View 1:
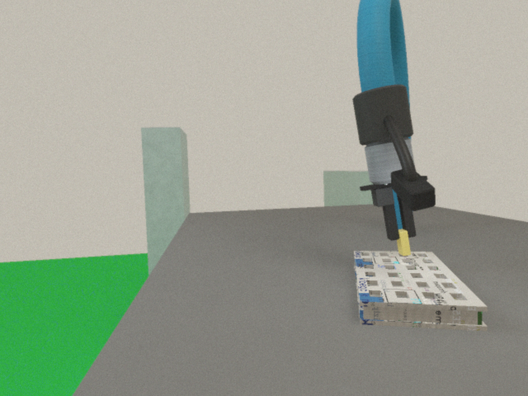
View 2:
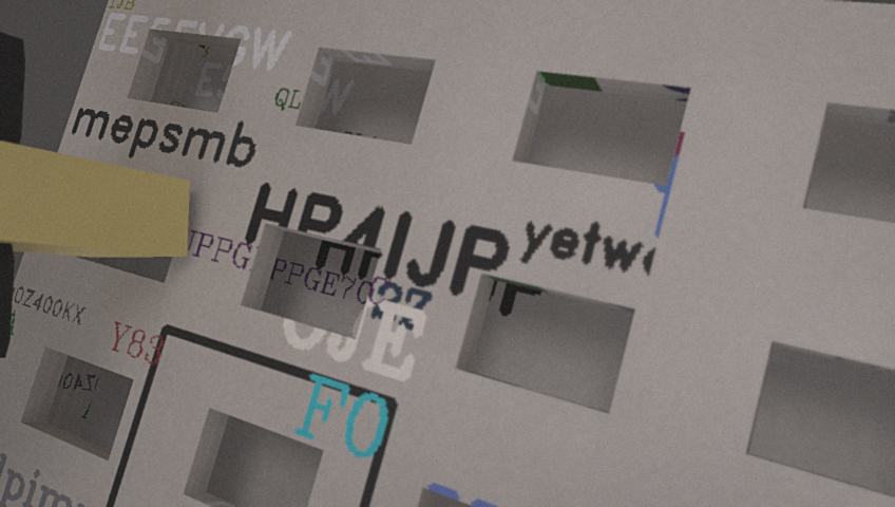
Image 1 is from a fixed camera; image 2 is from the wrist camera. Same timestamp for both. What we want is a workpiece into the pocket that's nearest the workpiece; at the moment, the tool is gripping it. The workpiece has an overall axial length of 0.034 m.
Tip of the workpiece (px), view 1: [404, 254]
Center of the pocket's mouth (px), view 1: [402, 254]
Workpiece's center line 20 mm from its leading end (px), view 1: [402, 240]
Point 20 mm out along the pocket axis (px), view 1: [402, 240]
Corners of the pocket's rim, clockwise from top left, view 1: [397, 253], [406, 253], [408, 256], [399, 256]
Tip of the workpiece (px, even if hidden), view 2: [142, 220]
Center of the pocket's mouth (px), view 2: [130, 231]
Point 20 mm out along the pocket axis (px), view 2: [12, 195]
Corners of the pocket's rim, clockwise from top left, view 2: [98, 184], [188, 205], [164, 282], [74, 256]
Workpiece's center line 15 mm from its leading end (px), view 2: [54, 208]
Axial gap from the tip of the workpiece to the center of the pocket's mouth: 2 mm
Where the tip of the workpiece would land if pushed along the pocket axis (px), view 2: [152, 223]
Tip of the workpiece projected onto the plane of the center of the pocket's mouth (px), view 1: [404, 255]

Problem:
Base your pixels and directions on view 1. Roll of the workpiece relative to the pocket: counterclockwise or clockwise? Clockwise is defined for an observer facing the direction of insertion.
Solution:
Counterclockwise

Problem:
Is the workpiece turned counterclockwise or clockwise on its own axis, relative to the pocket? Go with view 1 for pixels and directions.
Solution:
Counterclockwise

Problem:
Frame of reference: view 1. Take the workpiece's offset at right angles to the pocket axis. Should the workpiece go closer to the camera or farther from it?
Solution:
Farther

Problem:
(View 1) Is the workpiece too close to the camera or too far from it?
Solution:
Too close

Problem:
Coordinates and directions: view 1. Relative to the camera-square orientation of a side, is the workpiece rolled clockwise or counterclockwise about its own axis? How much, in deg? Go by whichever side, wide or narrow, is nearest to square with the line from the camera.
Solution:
Hard to tell from this view: probably between 8° counterclockwise and 43° counterclockwise. A closer look or another angle would help.

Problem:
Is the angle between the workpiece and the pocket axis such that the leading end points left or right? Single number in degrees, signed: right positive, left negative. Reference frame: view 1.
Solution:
8

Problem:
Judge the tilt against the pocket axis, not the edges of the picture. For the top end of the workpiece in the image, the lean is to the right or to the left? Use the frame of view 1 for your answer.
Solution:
left

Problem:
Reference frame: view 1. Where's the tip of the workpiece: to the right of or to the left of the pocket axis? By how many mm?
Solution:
3 mm right

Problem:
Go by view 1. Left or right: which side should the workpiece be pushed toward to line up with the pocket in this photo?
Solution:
left

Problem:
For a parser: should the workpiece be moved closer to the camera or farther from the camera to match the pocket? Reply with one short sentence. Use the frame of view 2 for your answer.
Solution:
It should be moved farther from the camera.

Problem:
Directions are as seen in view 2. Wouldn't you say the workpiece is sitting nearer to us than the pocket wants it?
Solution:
Yes

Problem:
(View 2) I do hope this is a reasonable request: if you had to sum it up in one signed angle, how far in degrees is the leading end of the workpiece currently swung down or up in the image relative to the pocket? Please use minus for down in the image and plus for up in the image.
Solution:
+8°

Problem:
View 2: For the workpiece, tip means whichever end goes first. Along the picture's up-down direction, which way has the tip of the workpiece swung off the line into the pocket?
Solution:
Upward
